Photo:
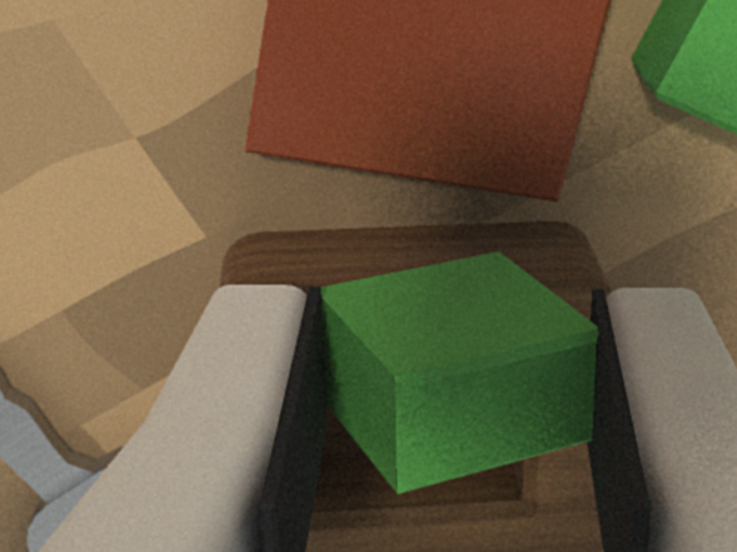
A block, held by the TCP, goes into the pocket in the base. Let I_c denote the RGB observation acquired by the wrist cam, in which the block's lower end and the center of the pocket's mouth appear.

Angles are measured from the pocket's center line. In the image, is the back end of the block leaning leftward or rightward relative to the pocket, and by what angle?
Rightward, 20°
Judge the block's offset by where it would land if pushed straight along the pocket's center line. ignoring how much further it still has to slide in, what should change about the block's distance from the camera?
make it farther
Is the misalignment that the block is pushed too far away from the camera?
No
